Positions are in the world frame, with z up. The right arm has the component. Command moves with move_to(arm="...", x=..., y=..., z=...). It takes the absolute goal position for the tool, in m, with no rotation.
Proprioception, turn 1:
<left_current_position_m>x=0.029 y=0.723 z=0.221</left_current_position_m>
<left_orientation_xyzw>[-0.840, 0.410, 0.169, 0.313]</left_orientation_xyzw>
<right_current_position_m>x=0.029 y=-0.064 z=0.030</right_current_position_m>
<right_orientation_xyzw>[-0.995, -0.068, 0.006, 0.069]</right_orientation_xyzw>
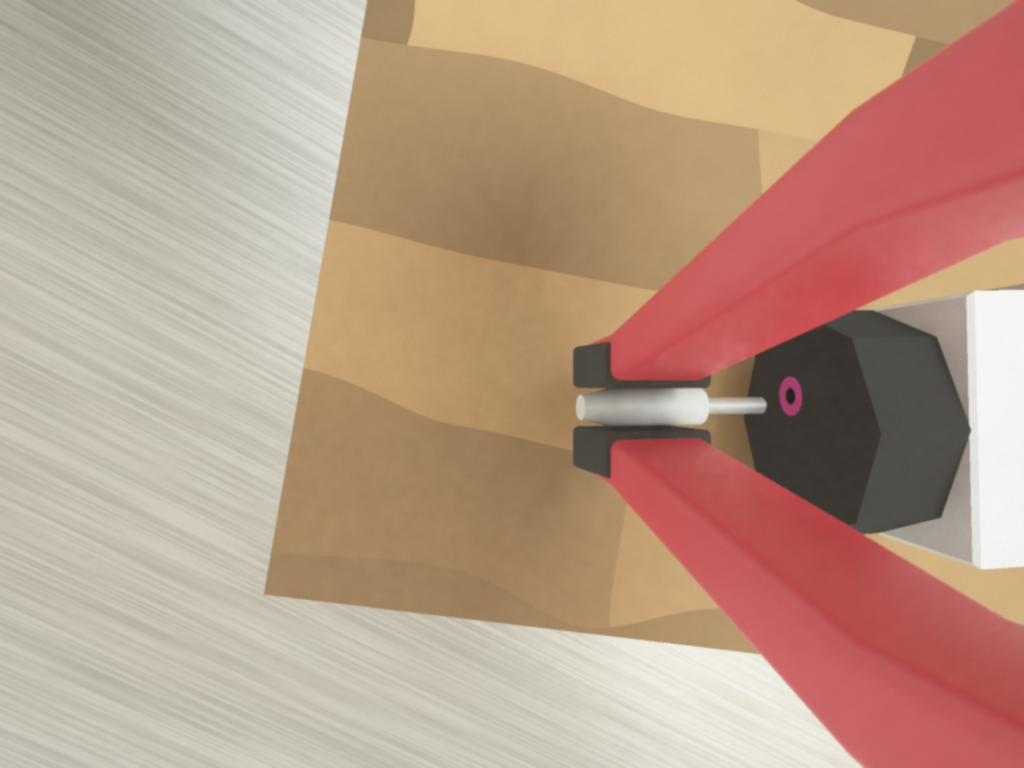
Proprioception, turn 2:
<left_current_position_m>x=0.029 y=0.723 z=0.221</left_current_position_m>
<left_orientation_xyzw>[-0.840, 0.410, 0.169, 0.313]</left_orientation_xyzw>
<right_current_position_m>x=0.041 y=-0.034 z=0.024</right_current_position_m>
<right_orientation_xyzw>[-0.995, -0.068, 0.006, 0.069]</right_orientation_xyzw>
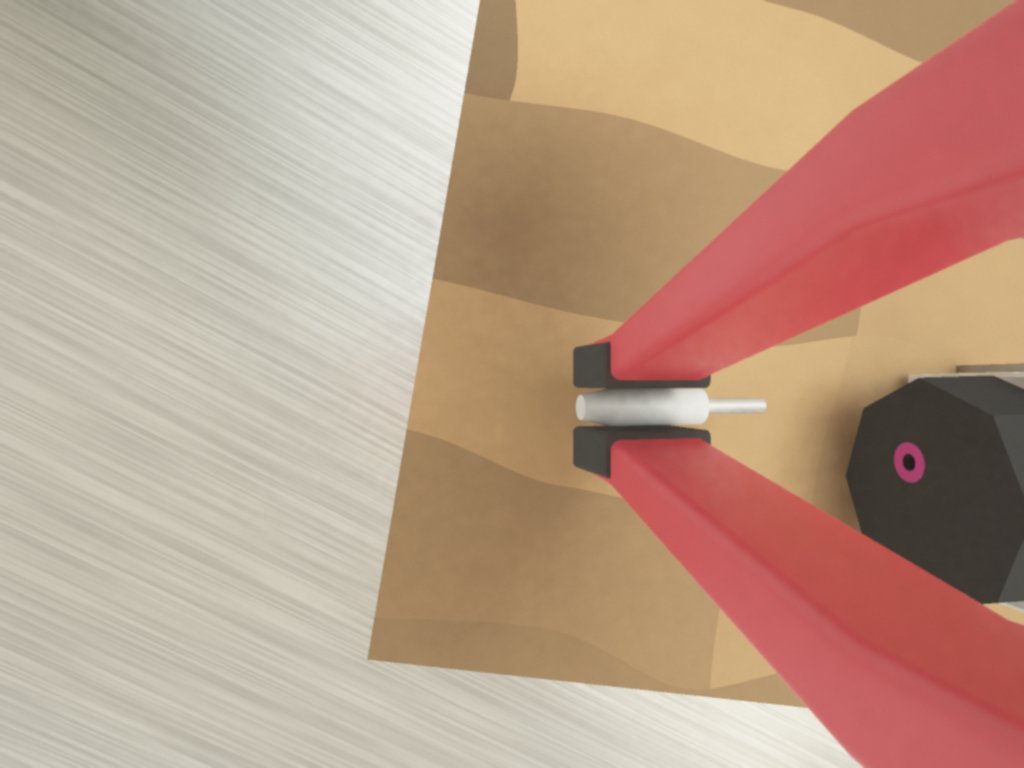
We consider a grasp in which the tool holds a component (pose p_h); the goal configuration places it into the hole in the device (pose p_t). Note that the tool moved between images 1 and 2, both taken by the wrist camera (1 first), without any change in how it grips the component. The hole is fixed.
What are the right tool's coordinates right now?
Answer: x=0.041 y=-0.034 z=0.024

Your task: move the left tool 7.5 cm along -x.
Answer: move_to(arm="left", x=-0.046, y=0.723, z=0.221)

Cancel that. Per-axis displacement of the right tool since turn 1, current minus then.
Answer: x=0.012 y=0.030 z=-0.006

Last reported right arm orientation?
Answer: [-0.995, -0.068, 0.006, 0.069]
